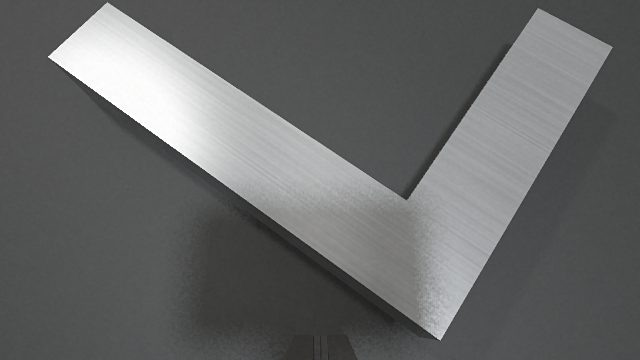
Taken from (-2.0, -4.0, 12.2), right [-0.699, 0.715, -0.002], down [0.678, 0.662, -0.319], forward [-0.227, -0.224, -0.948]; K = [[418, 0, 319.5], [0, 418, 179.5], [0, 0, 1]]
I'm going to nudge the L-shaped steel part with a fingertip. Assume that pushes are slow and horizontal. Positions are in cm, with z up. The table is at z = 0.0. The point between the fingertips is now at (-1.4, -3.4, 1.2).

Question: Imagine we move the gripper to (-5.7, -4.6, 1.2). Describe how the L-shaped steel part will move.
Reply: It slides, and turns counterclockwise by about 20° (seen from above).

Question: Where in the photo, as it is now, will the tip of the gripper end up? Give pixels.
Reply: (399, 204)

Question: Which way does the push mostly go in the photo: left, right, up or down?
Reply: up

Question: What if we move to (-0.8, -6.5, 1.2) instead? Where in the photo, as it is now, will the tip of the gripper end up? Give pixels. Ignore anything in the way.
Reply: (216, 284)
